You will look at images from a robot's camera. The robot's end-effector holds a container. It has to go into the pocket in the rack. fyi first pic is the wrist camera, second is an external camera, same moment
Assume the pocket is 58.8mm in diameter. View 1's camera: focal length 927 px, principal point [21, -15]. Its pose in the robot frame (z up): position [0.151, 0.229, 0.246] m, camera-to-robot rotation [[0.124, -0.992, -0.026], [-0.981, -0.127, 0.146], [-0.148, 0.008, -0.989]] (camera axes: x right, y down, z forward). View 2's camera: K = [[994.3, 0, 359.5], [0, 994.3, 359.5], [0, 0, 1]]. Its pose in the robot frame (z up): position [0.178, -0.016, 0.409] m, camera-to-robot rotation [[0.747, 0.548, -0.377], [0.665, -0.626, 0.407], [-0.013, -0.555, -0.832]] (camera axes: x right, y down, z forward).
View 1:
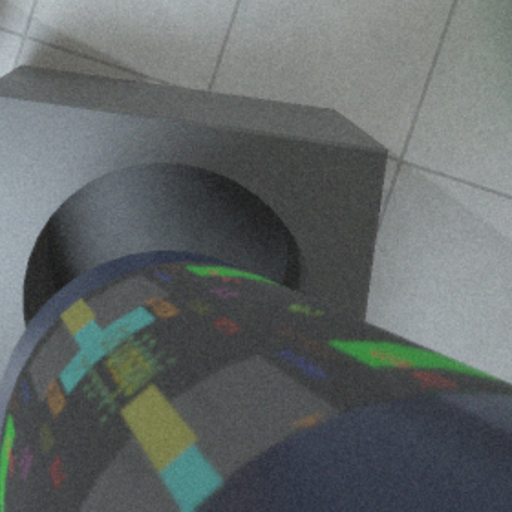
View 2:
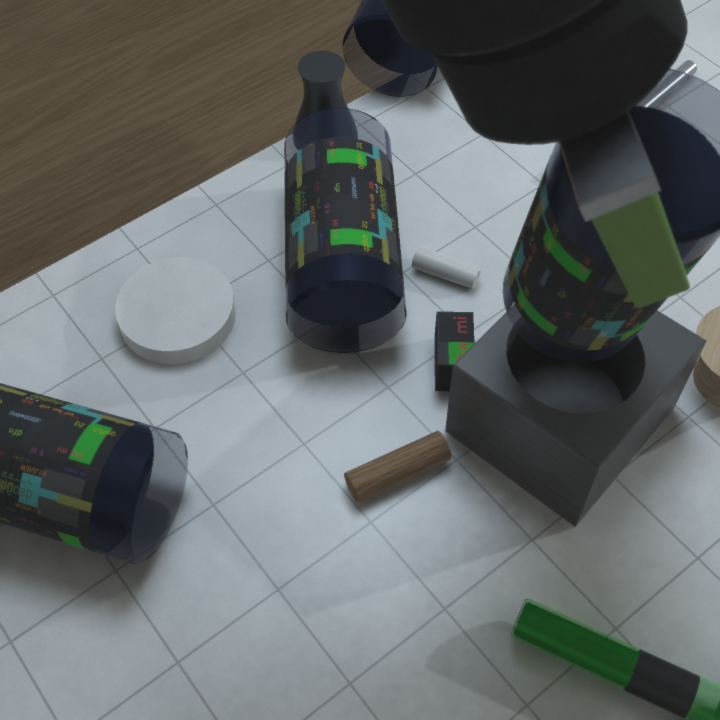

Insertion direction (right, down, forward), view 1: [0.15, -0.01, 0.99]
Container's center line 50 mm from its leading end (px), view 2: [604, 243]
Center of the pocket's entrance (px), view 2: [575, 354]
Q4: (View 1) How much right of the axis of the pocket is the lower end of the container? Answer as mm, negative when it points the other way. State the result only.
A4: -0.2
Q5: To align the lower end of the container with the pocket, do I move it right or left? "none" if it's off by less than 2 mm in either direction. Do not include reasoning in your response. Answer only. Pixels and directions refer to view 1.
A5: none
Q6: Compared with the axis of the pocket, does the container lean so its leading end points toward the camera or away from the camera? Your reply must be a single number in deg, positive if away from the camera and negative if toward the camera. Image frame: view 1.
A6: +10
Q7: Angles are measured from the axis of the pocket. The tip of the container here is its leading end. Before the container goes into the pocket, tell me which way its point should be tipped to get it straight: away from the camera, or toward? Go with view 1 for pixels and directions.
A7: Toward
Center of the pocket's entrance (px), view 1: [166, 307]
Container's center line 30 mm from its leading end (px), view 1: [217, 496]
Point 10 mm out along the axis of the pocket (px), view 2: [579, 340]
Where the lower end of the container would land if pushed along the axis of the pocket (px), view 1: [165, 344]
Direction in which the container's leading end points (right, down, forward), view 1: [-0.07, 0.17, 0.98]
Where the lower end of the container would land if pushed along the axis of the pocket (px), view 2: [559, 345]
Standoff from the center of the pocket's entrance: 35.5 mm
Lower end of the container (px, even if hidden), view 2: [573, 295]
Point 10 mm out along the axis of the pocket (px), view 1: [166, 326]
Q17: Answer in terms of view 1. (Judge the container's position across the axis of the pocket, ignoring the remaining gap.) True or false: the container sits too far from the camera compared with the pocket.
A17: True
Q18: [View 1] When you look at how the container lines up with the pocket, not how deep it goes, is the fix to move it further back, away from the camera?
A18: No
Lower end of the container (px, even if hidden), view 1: [166, 428]
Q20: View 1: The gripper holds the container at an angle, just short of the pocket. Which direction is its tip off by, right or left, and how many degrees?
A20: Left, 13 degrees
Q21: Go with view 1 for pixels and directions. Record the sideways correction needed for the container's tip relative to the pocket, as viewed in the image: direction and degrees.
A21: Right, 13°
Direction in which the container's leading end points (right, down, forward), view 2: [-0.01, 0.30, 0.95]
